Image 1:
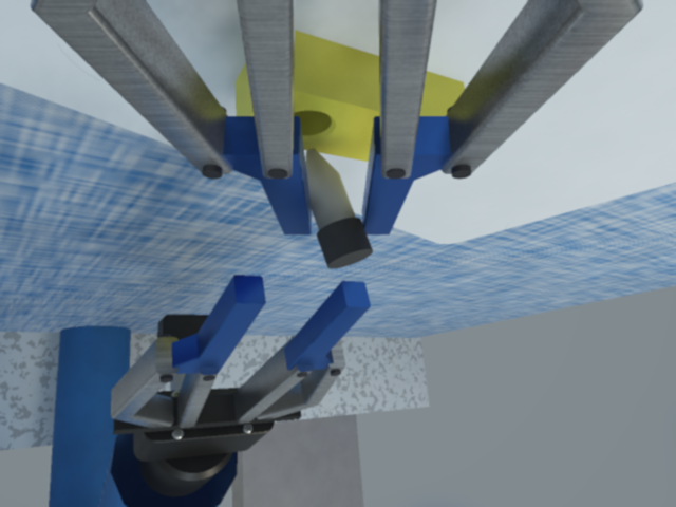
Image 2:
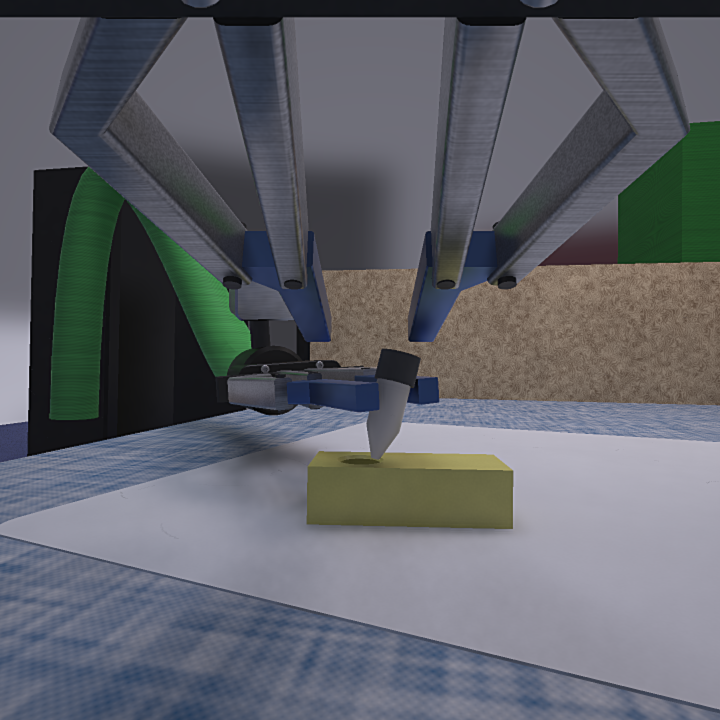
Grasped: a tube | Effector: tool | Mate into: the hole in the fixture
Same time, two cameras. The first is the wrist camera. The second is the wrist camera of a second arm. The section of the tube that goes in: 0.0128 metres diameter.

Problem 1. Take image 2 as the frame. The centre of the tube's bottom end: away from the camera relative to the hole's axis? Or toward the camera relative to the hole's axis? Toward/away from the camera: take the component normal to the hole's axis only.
Toward
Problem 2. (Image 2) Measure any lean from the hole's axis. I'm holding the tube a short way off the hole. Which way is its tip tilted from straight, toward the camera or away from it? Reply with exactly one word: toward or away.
toward
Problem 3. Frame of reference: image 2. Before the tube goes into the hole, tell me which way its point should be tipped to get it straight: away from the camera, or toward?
Away
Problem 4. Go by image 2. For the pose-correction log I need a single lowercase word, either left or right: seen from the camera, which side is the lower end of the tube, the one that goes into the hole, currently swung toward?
left
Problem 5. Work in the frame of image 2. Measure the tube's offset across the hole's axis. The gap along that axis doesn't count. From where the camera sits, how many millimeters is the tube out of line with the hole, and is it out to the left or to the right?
6 mm, to the right
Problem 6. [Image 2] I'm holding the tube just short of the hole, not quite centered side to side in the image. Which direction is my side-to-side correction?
Leftward.
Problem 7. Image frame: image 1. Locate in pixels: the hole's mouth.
(307, 126)
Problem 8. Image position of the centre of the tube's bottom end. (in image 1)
(310, 150)
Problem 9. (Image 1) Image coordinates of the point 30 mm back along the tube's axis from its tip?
(340, 231)
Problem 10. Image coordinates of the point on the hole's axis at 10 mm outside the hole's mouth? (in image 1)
(309, 155)
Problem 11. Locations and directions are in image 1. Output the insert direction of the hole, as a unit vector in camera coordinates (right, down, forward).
[-0.08, -0.96, 0.28]
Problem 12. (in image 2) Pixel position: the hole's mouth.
(360, 459)
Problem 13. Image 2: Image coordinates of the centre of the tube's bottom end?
(375, 458)
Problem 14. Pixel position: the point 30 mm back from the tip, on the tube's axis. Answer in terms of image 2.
(394, 379)
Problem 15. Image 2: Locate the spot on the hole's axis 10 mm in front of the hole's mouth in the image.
(360, 433)
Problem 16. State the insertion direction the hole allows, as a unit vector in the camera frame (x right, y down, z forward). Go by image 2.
[-0.01, 1.00, -0.01]
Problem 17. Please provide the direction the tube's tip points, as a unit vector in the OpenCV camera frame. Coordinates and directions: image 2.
[-0.25, 0.96, -0.11]
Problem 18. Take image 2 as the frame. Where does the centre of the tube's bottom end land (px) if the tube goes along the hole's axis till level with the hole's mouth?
(375, 465)
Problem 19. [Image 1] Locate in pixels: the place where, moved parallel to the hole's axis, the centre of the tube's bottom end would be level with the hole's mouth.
(310, 144)
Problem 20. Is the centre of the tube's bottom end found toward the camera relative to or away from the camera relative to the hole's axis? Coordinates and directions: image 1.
Away
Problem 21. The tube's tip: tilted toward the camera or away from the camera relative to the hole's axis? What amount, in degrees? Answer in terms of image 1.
Toward, 1°
